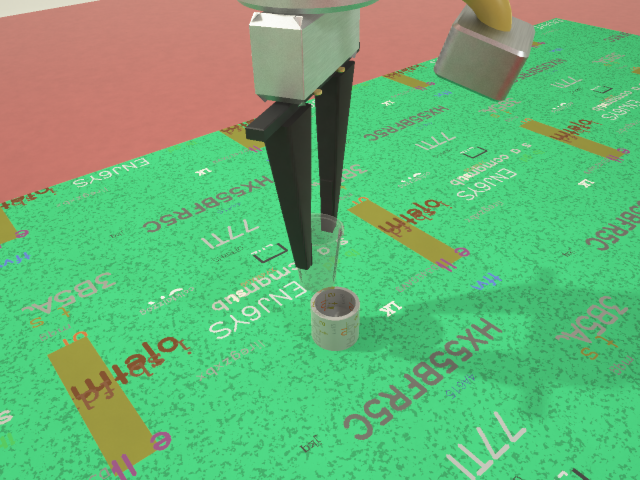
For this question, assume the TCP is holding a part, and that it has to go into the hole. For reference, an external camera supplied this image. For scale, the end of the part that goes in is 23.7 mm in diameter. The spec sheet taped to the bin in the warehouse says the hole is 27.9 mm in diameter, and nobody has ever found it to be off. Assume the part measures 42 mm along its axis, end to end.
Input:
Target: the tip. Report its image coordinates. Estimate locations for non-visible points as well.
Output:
(317, 280)

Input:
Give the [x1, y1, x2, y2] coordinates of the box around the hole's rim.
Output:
[314, 288, 355, 316]

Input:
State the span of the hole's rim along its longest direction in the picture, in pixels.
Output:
41

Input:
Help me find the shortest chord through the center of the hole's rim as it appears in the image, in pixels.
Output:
28

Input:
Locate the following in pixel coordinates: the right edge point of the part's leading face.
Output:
(335, 280)

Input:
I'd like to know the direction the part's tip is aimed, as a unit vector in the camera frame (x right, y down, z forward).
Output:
[0.02, 0.81, 0.59]

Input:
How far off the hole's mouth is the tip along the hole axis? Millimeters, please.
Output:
15.4 mm

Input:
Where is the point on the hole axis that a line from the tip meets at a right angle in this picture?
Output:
(335, 285)

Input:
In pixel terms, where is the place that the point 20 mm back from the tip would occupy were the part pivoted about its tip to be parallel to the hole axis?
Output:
(316, 256)

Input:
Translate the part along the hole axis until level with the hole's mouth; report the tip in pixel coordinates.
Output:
(318, 297)

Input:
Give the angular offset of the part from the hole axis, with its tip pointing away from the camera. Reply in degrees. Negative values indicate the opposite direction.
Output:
0

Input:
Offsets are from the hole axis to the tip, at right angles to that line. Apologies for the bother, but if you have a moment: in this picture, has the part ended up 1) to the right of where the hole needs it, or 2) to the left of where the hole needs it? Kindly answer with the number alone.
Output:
2

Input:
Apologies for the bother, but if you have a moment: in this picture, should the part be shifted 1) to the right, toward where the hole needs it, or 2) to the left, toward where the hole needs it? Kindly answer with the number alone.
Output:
1

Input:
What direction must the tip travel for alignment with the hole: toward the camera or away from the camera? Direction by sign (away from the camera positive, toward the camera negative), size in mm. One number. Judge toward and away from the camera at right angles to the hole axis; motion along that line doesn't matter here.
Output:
-5.2

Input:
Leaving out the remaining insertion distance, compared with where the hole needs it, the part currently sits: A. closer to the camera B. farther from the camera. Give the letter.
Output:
B
